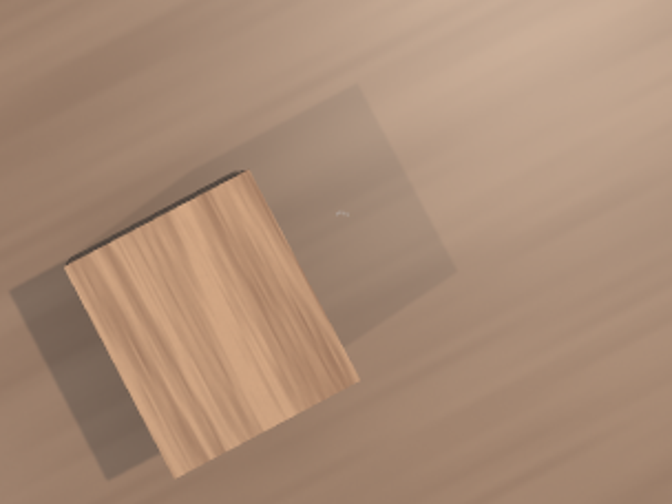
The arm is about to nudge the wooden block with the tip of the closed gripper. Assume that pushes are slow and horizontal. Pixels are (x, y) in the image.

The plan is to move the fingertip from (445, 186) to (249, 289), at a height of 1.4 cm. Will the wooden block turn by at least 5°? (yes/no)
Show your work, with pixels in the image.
In the image, it goes mostly left.
The center of mass is at (205, 314).
The push's line passes through the center of mass.
Pushing left, through the center of mass, slides it with almost no turn.
Answer: no
